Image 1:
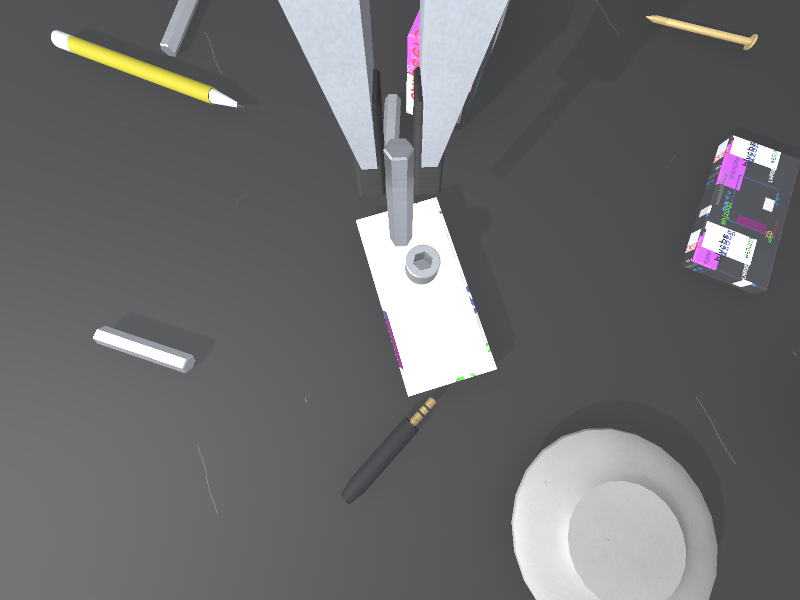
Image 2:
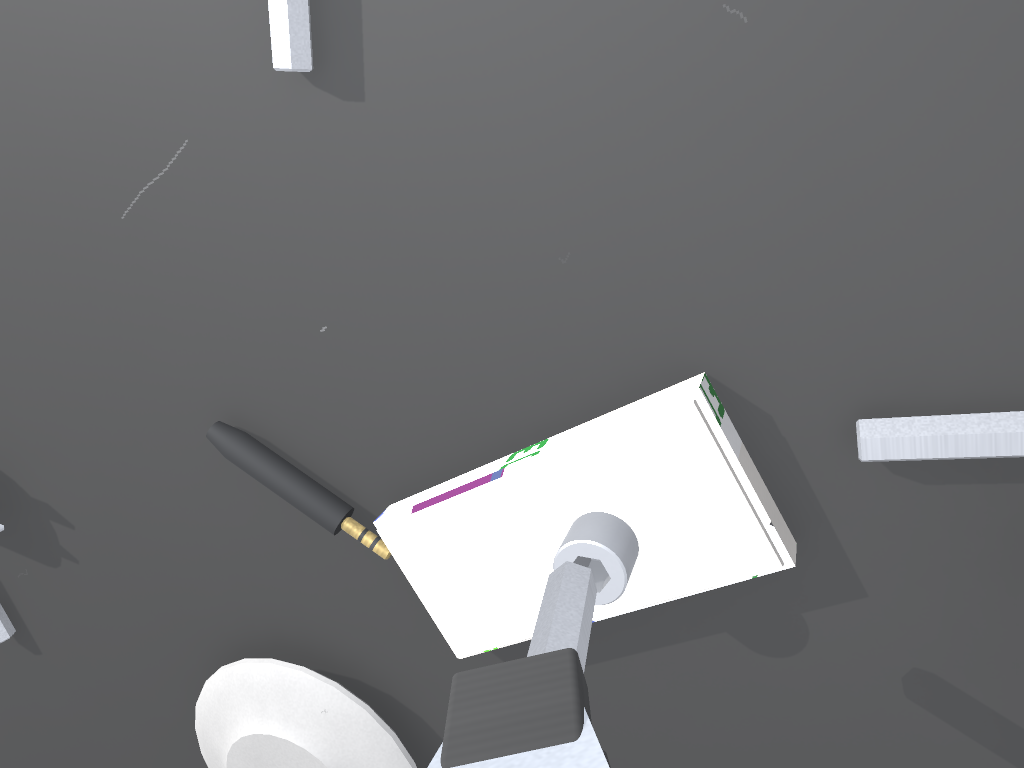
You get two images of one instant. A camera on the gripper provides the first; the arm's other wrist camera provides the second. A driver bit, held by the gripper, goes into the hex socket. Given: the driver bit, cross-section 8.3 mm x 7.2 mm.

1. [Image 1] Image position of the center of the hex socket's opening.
[422, 260]

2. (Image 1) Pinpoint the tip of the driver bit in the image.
[401, 238]

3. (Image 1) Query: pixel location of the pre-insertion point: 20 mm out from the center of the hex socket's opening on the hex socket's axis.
[426, 243]

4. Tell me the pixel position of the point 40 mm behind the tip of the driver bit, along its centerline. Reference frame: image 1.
[399, 160]

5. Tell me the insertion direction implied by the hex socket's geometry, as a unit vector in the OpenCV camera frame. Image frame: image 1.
[0.02, 0.20, 0.98]

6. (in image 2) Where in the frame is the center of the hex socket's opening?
[588, 574]

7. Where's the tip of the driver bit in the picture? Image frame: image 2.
[573, 580]

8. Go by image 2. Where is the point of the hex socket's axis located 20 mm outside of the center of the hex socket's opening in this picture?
[557, 642]

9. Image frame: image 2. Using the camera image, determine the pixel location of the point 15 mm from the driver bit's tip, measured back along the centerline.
[561, 636]

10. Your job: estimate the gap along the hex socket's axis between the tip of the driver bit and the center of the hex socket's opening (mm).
16 mm

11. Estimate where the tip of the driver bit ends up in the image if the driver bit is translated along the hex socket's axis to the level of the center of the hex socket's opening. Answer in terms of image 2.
[597, 531]

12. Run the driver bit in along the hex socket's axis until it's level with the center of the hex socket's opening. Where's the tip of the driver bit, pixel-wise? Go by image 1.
[401, 252]

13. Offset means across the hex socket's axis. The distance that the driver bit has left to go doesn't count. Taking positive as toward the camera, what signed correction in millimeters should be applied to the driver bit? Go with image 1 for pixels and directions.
+3 mm

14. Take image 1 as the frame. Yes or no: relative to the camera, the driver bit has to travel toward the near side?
Yes

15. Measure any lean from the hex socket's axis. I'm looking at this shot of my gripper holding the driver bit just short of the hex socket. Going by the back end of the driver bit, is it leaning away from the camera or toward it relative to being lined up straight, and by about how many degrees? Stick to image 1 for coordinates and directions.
Away from the camera, 10°

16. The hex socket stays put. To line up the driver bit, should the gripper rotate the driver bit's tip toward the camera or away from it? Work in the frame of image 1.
Rotate the tip 10° away from the camera.

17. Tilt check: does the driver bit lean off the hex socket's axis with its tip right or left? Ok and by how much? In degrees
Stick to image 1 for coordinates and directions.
right, 2°

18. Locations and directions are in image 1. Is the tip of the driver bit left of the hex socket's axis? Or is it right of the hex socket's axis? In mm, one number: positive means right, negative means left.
-9

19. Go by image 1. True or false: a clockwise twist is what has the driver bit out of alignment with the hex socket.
True

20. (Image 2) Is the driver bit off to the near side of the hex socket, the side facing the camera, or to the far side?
near

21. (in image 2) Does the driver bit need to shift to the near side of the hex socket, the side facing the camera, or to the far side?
far

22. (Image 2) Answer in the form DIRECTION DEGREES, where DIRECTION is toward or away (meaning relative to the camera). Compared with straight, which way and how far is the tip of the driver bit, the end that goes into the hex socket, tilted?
away 6
